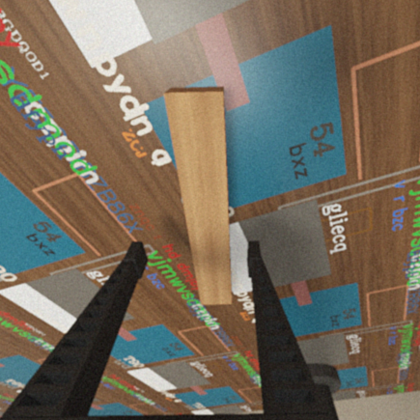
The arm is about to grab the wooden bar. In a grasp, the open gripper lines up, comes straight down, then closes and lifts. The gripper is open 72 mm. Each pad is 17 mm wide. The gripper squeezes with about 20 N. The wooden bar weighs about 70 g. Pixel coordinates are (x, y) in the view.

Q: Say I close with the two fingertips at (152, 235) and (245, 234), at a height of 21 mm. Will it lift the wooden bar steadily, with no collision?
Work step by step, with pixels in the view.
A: Way in: clear.
Between the pads: nothing. They close 2 mm short of it.
Answer: No
